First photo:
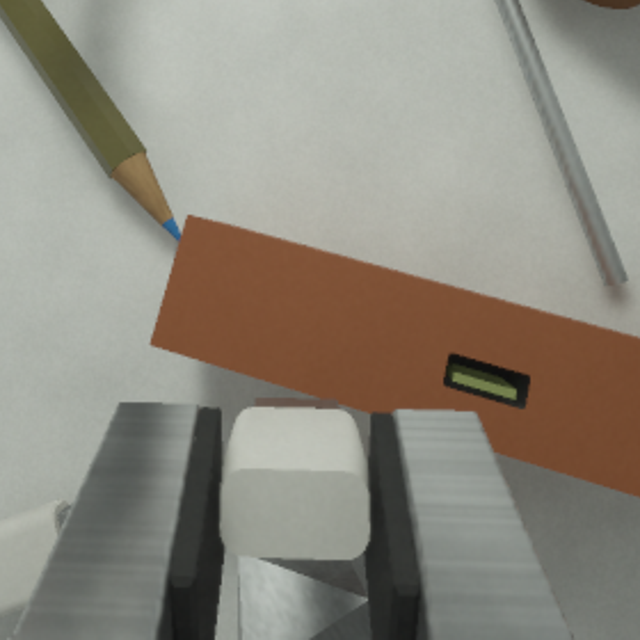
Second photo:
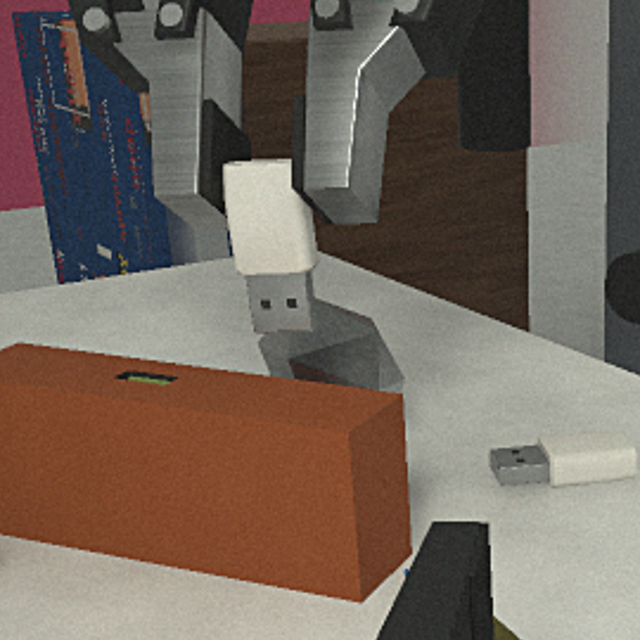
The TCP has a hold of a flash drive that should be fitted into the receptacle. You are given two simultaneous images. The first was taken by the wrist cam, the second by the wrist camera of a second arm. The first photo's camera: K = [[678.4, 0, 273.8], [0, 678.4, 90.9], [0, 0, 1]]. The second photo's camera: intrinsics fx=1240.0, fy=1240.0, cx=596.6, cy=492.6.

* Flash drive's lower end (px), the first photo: (295, 414)
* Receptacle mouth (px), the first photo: (486, 380)
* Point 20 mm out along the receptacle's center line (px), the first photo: (518, 410)
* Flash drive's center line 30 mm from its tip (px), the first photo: (294, 502)
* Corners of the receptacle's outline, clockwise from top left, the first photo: (449, 351), (531, 375), (525, 410), (442, 385)
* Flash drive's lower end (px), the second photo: (286, 329)
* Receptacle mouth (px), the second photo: (146, 377)
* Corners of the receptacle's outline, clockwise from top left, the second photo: (111, 377), (128, 370), (180, 377), (164, 385)
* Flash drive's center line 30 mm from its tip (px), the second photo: (264, 175)
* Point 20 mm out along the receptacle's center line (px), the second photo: (131, 280)
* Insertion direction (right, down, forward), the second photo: [-0.01, 0.91, 0.42]
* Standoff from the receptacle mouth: 10 mm
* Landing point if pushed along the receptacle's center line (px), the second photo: (291, 376)
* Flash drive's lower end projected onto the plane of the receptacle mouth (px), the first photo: (300, 399)
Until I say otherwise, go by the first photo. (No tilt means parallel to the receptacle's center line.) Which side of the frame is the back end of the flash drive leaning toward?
Right
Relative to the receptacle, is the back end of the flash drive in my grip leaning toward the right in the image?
Yes
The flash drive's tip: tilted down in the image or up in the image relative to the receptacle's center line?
Up
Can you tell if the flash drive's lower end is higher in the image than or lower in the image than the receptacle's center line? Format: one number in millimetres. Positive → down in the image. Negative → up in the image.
3
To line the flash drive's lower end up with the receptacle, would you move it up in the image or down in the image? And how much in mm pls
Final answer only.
Up, 3 mm
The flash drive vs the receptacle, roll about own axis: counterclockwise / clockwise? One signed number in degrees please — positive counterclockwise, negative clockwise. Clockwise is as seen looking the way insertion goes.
14
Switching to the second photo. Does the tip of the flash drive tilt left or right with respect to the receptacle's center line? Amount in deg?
Right, 3°
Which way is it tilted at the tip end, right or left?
right
